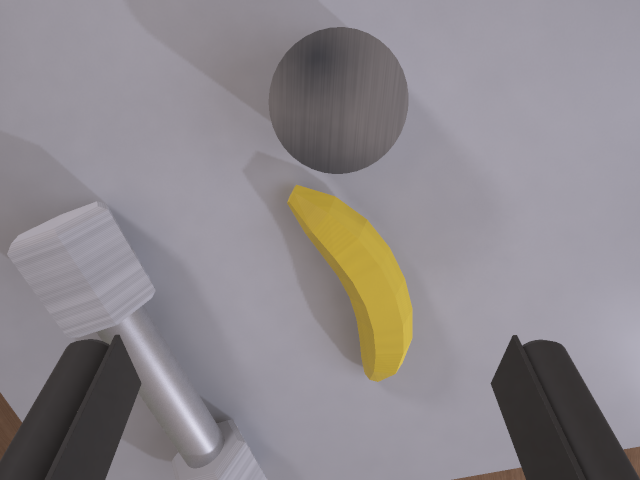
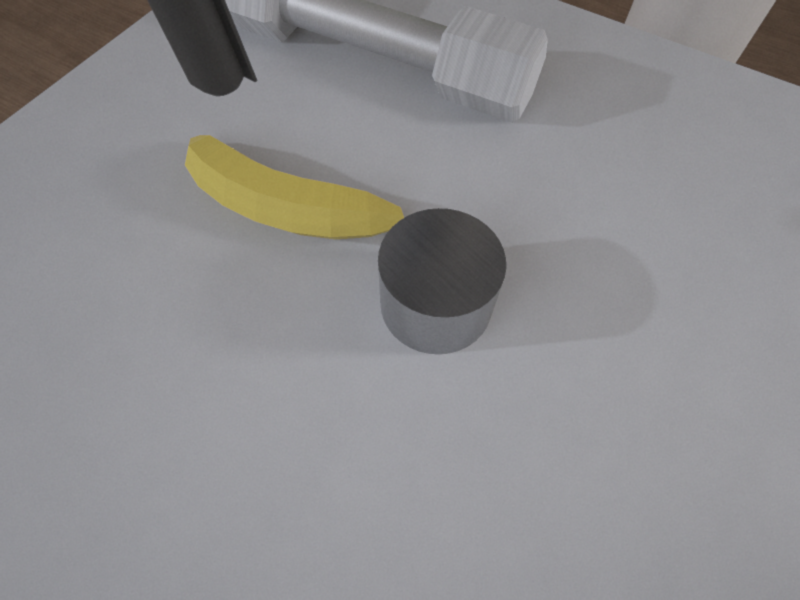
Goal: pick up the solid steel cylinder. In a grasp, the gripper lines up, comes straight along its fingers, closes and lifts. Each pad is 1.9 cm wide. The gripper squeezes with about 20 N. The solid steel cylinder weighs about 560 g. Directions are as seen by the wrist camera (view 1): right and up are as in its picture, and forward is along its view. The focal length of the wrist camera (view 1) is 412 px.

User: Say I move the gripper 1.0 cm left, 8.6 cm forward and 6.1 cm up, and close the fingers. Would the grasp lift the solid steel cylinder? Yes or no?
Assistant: No

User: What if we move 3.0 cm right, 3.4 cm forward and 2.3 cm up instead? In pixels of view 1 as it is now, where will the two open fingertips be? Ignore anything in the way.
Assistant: (275, 256) and (547, 256)

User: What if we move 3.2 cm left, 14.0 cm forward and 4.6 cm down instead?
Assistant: (186, 368) and (338, 368)

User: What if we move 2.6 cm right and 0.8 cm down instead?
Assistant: (240, 391) and (609, 392)

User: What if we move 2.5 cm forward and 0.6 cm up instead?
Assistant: (169, 316) and (464, 317)

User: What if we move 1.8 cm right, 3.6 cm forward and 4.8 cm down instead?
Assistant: (238, 476) and (508, 476)

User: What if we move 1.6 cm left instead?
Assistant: (62, 359) and (431, 360)
